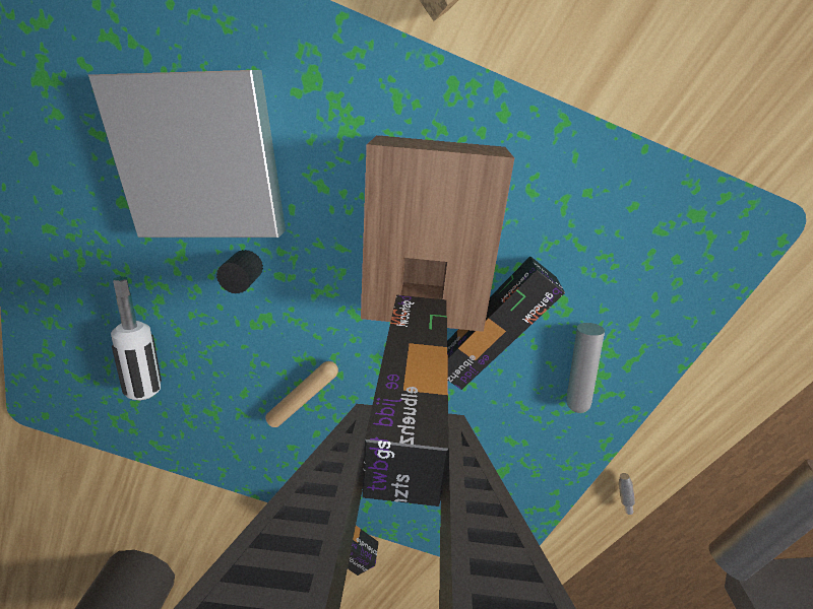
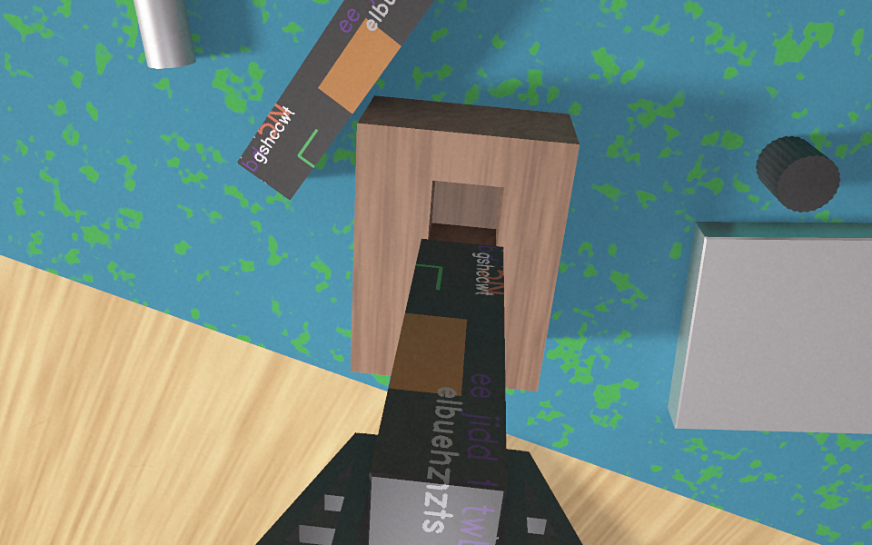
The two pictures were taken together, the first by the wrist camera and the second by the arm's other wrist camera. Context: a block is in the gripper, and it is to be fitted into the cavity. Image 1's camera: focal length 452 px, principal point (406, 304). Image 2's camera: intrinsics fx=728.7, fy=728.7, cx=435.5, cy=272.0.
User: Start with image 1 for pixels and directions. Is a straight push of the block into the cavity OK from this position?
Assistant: Yes. It's lined up and straight, so guide it straight in.

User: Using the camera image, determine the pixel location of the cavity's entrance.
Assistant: (423, 279)

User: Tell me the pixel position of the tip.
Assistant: (419, 318)

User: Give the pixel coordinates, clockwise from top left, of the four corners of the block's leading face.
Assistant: (397, 295), (445, 300), (440, 341), (394, 336)

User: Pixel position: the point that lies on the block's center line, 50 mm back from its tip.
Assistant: (411, 396)

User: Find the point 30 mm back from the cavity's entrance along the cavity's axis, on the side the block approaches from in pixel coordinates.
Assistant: (420, 308)

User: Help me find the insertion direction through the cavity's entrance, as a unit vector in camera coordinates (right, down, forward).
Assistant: [0.07, -0.45, 0.89]

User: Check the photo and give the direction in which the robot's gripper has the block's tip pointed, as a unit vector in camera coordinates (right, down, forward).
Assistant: [0.07, -0.45, 0.89]

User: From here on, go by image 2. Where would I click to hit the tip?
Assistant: (458, 278)

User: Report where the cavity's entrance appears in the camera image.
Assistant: (464, 217)

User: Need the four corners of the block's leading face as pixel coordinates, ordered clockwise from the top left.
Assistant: (423, 239), (501, 247), (492, 314), (418, 307)

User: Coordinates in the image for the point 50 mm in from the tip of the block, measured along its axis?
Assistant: (445, 404)

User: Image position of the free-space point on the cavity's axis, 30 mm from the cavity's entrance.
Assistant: (460, 262)

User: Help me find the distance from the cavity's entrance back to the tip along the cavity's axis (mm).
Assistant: 38.9 mm

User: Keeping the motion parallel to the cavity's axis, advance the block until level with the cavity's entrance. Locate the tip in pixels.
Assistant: (464, 217)

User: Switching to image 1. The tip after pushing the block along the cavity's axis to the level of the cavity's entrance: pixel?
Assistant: (423, 279)

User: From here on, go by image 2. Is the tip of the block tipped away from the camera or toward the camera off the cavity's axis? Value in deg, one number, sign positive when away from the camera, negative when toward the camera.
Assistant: 0
